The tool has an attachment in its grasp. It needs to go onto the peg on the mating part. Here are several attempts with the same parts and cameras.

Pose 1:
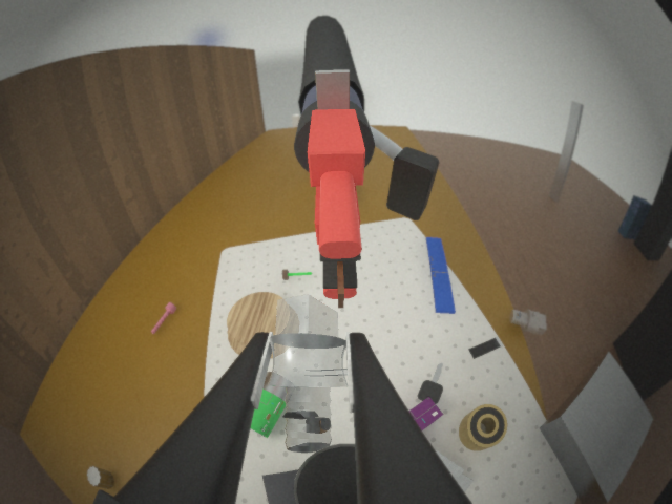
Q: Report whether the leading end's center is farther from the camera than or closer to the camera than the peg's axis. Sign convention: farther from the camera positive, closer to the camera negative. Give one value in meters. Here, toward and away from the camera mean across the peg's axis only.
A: -0.005

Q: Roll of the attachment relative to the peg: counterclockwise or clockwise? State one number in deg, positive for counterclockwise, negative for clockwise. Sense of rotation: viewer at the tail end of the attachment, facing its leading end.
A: +25
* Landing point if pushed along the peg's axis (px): (309, 296)
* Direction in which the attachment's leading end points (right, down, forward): [-0.01, -0.86, 0.51]

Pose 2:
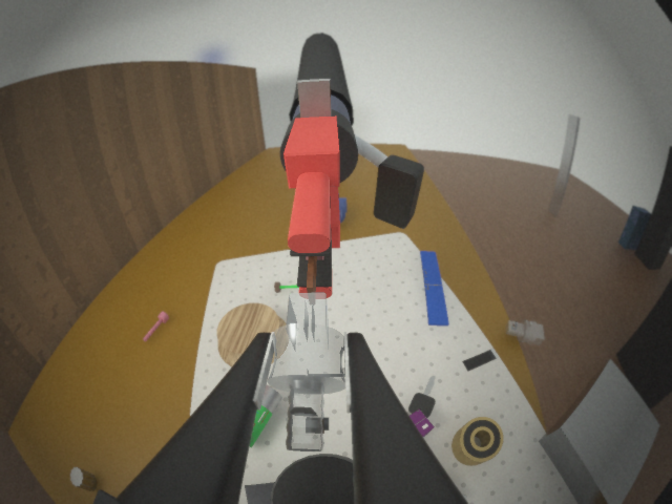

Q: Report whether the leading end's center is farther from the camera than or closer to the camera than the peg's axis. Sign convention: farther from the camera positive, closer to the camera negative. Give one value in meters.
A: 0.000

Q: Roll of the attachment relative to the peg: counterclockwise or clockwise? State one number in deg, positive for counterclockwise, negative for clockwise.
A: 0
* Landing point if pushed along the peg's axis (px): (311, 296)
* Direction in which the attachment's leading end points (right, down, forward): [0.00, -0.74, 0.67]
